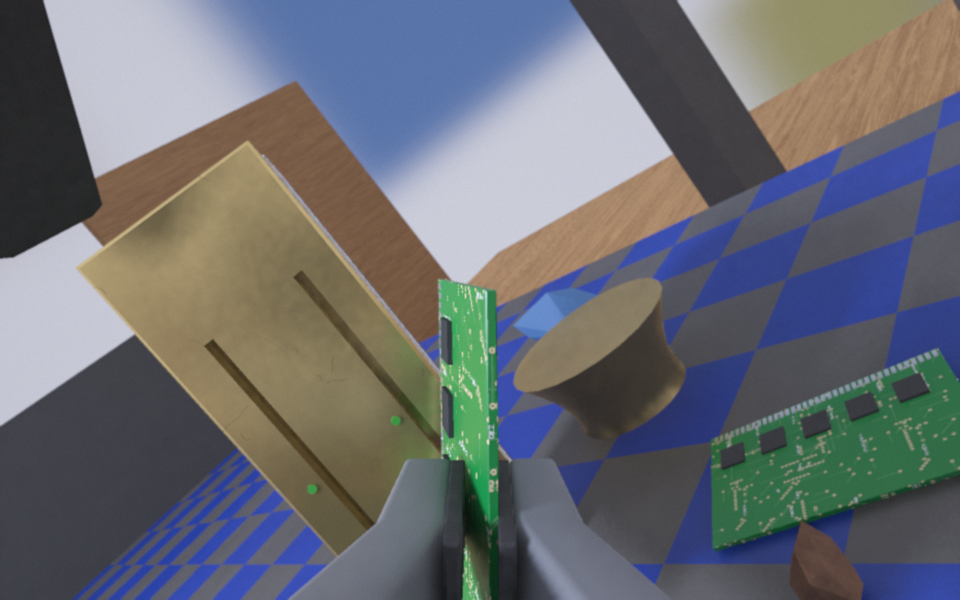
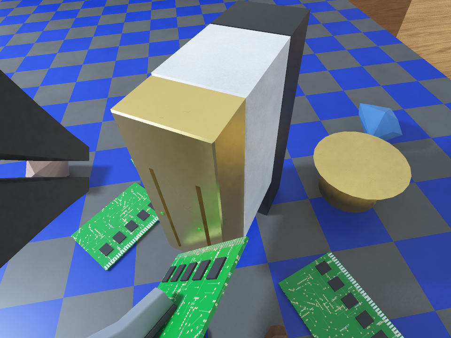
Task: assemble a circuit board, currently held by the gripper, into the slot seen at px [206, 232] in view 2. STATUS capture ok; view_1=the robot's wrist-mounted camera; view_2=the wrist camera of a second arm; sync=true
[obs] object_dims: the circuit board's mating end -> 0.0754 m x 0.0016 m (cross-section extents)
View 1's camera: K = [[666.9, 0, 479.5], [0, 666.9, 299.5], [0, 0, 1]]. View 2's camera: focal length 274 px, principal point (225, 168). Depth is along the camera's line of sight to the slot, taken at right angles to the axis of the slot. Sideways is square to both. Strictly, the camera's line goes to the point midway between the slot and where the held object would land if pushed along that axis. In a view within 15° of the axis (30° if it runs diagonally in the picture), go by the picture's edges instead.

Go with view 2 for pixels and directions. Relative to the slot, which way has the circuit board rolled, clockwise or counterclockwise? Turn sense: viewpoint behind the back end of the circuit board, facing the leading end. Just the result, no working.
Clockwise

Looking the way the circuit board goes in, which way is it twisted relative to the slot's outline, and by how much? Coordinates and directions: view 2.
Clockwise, 37°

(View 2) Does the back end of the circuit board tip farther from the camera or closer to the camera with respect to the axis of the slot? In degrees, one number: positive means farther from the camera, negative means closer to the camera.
-1

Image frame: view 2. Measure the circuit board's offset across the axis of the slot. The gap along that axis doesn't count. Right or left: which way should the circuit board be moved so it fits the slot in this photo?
left

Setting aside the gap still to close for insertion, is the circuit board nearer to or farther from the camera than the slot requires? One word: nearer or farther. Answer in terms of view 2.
farther

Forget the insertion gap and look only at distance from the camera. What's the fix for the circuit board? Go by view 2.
Move it toward the camera.

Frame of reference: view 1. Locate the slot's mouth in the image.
(409, 408)

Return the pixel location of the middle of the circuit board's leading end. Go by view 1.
(445, 451)

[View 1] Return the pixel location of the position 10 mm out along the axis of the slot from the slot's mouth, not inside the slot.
(414, 420)

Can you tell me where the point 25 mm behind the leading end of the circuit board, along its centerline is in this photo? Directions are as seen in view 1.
(463, 489)

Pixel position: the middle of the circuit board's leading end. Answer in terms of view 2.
(206, 247)

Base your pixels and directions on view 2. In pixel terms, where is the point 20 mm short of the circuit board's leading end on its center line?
(186, 282)

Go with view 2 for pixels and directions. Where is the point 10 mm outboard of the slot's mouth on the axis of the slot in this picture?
(196, 249)

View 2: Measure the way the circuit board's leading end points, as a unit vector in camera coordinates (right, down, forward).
[0.43, -0.68, 0.59]

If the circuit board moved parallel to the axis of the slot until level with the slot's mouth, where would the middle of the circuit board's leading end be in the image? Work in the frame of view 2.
(209, 242)

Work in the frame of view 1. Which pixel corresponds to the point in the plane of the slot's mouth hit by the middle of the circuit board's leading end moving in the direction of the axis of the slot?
(443, 447)

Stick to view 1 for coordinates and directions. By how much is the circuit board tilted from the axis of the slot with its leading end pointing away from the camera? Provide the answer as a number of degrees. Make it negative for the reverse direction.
1

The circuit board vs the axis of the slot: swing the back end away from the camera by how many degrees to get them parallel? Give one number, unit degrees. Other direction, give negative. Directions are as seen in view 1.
1

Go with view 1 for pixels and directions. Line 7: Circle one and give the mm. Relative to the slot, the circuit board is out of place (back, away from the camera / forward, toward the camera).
Back, away from the camera, 11 mm

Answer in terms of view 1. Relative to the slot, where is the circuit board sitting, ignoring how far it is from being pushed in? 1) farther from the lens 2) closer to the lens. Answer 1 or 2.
1
